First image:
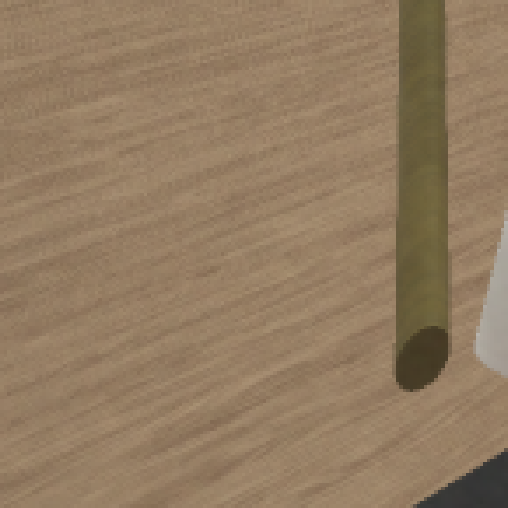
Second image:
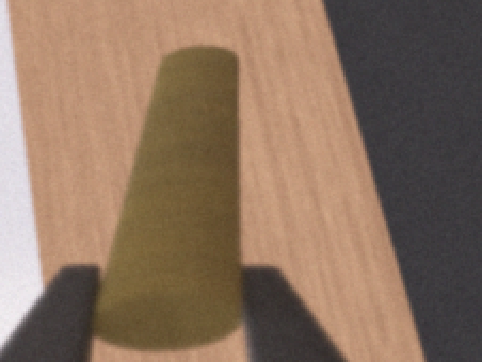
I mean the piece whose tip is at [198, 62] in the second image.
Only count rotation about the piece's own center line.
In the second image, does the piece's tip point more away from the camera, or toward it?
away

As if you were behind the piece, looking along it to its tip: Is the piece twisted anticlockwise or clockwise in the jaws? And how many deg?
anticlockwise, 7 degrees
